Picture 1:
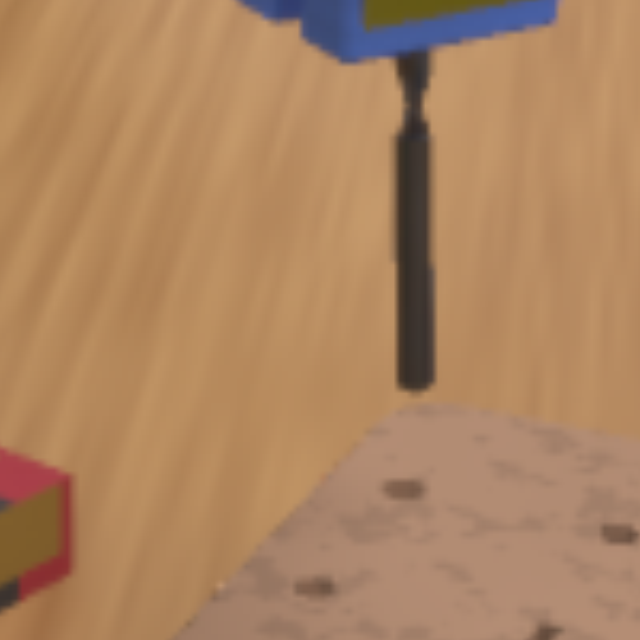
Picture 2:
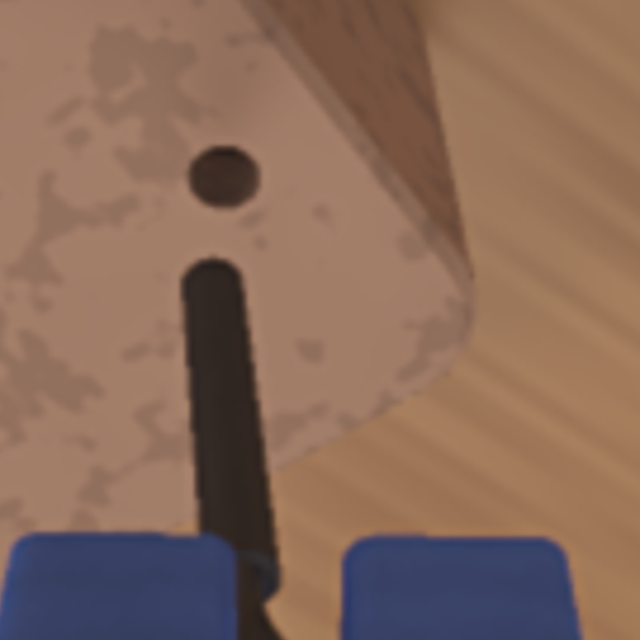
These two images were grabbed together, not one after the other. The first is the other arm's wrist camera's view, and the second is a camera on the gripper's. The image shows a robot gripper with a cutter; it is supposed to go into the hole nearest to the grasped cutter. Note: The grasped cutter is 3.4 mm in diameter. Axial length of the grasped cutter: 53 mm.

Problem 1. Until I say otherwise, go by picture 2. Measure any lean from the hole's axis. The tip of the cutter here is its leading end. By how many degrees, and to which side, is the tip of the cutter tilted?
4° to the left

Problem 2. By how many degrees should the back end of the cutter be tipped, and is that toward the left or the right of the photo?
4°, toward the left.

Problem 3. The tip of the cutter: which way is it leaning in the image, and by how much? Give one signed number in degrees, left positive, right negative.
4°
